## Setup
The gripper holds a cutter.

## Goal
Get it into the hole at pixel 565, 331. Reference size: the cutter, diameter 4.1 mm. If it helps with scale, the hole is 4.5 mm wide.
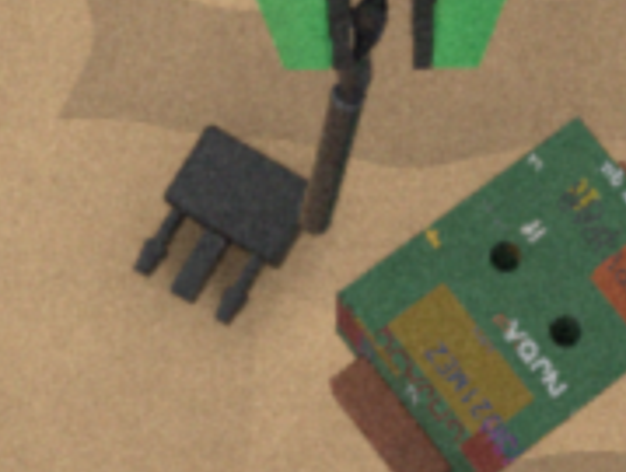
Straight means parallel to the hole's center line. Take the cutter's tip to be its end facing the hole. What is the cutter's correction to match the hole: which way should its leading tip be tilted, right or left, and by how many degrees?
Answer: Right, 7.2 degrees

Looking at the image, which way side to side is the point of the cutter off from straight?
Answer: Left

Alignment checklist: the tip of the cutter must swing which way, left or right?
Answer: right

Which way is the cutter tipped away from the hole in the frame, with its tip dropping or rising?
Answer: dropping

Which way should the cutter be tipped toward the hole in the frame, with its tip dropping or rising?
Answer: rising

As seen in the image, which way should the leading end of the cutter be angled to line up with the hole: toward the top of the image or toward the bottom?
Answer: top

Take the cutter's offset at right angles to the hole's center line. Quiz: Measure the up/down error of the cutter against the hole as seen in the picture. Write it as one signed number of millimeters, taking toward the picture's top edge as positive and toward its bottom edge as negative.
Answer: +11.8 mm

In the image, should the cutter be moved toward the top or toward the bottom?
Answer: Bottom

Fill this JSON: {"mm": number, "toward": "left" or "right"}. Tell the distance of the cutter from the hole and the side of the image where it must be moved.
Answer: {"mm": 33.6, "toward": "right"}

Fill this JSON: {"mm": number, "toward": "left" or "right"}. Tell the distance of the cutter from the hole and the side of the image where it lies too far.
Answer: {"mm": 33.6, "toward": "left"}
